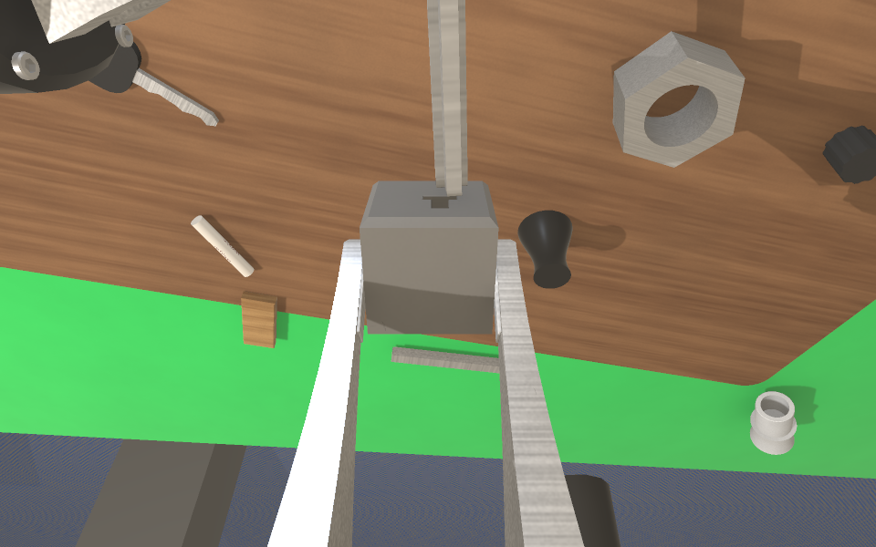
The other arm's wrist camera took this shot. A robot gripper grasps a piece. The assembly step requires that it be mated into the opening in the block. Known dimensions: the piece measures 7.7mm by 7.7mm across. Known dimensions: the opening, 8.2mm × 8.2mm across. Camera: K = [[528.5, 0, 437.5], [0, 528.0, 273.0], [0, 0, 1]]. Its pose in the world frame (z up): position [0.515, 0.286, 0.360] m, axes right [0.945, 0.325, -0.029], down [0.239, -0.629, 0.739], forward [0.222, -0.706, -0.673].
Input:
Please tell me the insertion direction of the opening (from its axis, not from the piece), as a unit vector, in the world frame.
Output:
[0.32, -0.89, 0.32]
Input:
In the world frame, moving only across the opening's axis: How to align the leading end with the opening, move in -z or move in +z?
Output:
+z
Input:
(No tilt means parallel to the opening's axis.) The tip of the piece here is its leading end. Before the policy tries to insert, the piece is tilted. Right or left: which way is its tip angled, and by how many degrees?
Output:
Right, 2 degrees
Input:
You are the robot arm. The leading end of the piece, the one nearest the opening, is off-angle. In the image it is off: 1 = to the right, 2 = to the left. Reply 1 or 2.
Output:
1
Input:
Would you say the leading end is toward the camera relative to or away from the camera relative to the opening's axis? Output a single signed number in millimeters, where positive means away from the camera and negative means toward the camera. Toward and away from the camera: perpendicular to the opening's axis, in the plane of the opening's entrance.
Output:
2.7
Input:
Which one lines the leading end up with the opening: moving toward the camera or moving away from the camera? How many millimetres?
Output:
toward, 2.7 mm
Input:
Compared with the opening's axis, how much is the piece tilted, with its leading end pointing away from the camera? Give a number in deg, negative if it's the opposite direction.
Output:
4
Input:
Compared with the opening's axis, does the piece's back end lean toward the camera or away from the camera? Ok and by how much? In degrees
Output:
toward, 4 degrees
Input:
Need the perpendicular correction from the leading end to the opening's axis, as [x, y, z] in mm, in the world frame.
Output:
[-3.1, -0.2, 2.6]
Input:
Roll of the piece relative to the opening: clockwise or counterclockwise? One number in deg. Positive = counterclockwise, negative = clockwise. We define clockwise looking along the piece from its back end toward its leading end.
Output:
4
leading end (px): [452, 190]
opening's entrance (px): [440, 201]
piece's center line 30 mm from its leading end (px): [448, 59]
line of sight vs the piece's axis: 66 degrees
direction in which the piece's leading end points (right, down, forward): [0.04, 0.84, 0.54]
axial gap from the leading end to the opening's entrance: 1.9 mm
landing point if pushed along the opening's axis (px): [452, 197]
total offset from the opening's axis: 4.1 mm
